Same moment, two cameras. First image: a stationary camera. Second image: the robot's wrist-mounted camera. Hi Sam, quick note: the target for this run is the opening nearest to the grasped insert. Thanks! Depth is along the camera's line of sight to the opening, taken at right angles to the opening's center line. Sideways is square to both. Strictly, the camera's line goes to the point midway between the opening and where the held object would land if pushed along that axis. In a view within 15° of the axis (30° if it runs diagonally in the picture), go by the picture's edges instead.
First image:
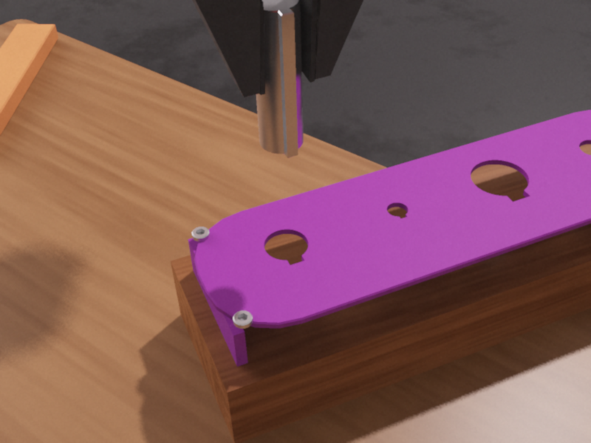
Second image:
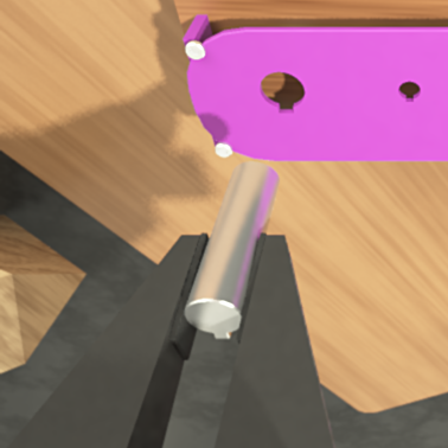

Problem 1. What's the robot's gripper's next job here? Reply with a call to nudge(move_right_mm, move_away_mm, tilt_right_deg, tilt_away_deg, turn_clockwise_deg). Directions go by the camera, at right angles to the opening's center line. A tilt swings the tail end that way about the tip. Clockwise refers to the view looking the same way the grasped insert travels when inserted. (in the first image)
nudge(0.0, -0.4, 0, 0, 0)
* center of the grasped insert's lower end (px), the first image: x=281, y=141
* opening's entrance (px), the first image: x=286, y=244
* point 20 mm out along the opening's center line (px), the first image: x=283, y=189
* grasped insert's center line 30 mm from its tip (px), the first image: x=276, y=32
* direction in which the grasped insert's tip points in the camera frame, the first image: [0.03, 0.74, 0.67]
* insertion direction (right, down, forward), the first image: [0.03, 0.74, 0.67]
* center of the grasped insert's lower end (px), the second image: x=256, y=177
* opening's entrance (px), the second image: x=282, y=90
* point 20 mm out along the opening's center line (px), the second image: x=268, y=136
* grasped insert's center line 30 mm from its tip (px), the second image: x=224, y=283
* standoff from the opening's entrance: 35 mm
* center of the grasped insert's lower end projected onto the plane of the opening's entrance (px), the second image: x=282, y=89
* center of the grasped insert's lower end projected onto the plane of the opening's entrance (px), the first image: x=286, y=243
